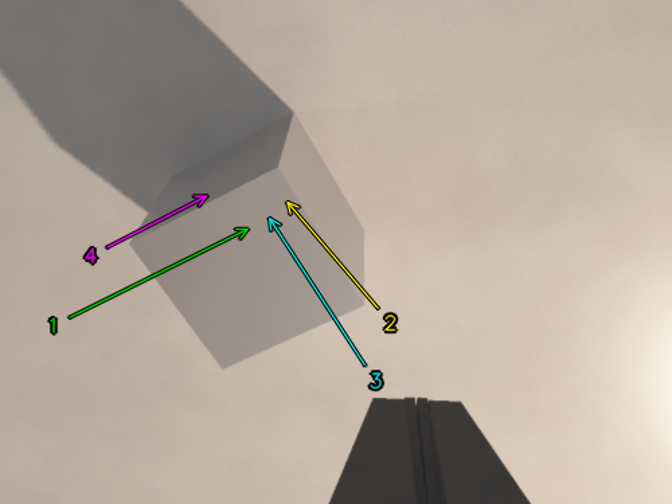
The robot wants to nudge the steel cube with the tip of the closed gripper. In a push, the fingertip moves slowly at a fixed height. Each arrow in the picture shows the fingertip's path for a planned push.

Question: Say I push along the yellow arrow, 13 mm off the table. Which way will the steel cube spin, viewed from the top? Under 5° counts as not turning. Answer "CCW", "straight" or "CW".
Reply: CCW
